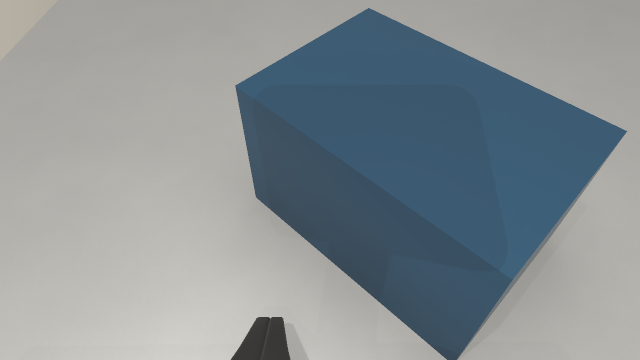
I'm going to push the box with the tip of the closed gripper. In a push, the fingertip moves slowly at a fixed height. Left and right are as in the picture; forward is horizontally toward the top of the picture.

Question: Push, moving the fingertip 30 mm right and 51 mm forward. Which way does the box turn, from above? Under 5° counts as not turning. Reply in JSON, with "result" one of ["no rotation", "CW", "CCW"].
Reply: {"result": "CW"}

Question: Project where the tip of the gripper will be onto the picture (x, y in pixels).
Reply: (360, 193)

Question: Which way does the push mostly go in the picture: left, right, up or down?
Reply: up

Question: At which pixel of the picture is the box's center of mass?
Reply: (407, 170)

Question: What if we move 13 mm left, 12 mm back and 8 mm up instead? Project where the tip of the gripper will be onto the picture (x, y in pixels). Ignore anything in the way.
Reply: (217, 358)
